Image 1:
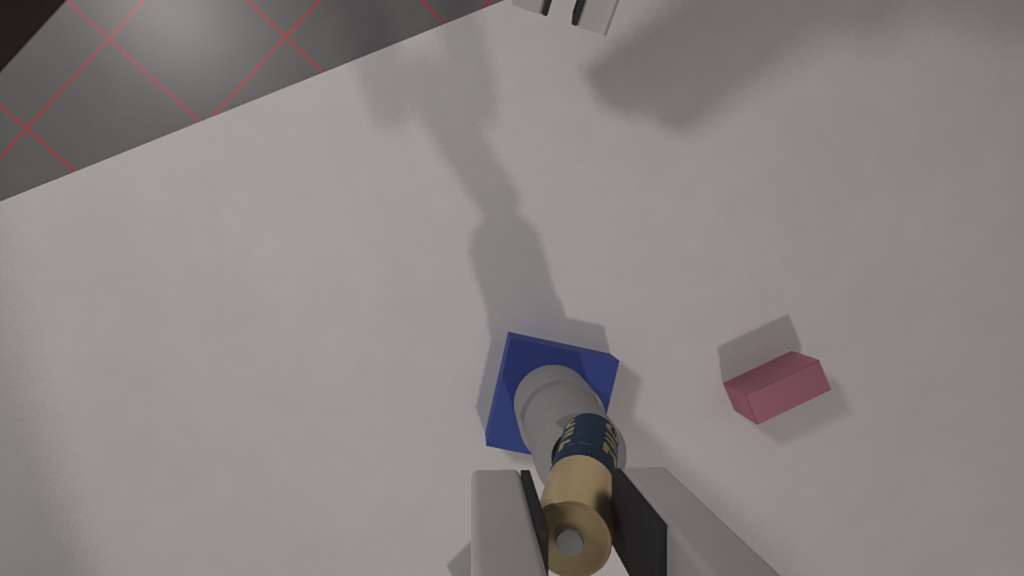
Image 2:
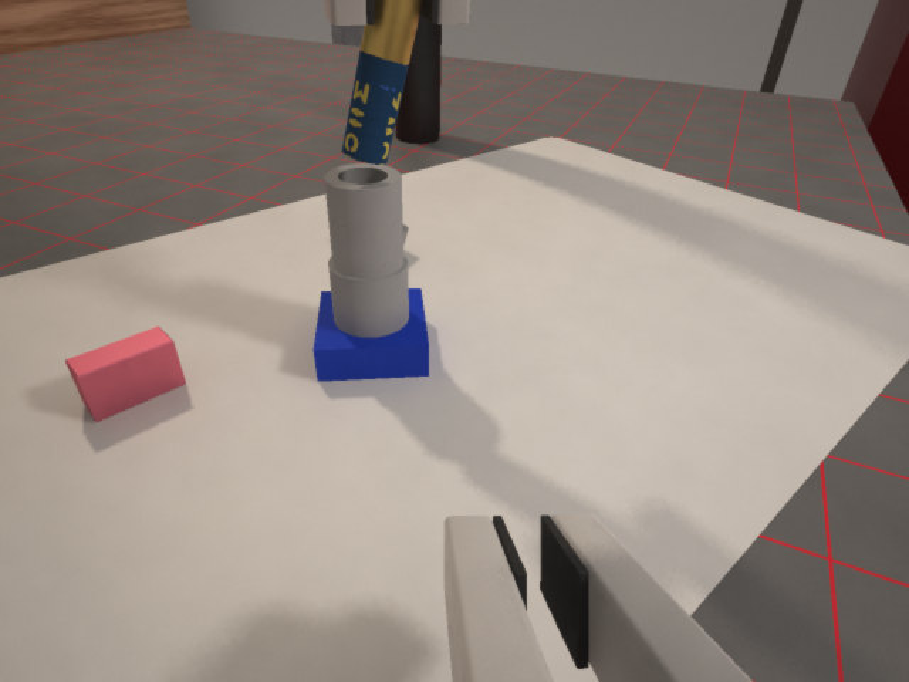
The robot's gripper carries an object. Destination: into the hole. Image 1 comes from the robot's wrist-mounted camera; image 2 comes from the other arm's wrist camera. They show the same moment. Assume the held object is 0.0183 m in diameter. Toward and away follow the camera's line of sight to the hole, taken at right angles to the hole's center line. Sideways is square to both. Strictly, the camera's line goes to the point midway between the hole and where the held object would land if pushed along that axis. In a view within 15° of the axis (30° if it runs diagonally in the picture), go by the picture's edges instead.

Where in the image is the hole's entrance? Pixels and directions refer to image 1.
(581, 457)
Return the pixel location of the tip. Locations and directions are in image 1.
(590, 439)
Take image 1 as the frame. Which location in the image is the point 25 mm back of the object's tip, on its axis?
(584, 469)
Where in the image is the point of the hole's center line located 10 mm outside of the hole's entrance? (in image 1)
(586, 467)
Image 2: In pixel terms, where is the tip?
(364, 157)
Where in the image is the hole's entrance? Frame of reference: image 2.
(363, 175)
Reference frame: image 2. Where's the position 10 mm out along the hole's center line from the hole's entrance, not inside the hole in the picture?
(361, 151)
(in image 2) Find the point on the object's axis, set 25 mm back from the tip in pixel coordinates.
(377, 92)
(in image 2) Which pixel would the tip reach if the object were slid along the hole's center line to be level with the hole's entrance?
(366, 183)
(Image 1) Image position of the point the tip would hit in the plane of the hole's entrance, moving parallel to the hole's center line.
(583, 429)
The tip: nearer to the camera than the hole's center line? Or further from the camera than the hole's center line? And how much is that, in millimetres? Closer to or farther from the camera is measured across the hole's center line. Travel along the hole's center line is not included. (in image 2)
9.8 mm nearer
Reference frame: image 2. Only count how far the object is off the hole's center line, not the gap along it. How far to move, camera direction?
9.8 mm away from the camera.
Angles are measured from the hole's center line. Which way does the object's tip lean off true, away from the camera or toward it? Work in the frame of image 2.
Toward
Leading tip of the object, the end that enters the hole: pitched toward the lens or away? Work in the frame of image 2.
Toward the lens
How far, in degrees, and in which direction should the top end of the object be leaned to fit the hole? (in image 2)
15° to the left
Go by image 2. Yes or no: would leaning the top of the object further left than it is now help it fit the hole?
yes
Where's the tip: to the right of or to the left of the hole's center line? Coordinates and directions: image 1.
Right
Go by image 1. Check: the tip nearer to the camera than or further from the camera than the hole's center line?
Nearer
